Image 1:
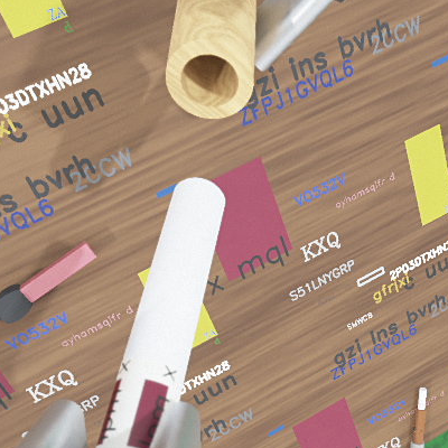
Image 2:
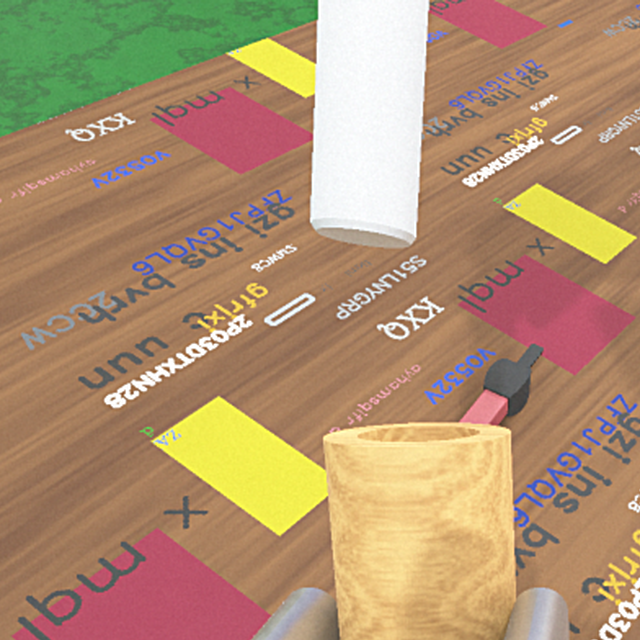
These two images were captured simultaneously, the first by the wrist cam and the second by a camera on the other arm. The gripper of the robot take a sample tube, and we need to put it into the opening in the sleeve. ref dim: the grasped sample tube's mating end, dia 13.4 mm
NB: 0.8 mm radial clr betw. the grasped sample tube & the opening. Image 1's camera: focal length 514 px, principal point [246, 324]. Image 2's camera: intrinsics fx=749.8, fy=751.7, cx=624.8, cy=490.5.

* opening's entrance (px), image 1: [209, 81]
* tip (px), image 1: [200, 195]
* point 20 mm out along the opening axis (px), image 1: [204, 135]
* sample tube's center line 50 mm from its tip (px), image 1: [153, 369]
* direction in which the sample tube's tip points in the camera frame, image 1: [0.15, -0.86, 0.49]
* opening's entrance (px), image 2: [419, 433]
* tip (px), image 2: [364, 238]
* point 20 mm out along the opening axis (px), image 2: [410, 267]
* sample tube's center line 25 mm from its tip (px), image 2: [373, 39]
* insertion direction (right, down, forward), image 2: [0.00, 0.98, 0.21]
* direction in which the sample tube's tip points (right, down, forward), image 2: [-0.09, 0.99, 0.12]
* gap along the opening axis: 25 mm
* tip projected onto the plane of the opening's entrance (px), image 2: [376, 422]
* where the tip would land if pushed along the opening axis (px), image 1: [206, 130]

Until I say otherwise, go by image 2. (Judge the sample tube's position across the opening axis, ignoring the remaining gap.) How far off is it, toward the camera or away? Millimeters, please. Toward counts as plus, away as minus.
-14 mm

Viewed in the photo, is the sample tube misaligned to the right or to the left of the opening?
Left

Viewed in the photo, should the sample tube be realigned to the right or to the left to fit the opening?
Right

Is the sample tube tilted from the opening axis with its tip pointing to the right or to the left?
left

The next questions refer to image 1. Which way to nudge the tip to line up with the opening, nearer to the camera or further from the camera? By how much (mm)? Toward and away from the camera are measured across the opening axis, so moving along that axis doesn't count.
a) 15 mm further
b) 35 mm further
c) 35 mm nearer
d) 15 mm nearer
d

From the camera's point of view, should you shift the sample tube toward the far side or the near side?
The near side
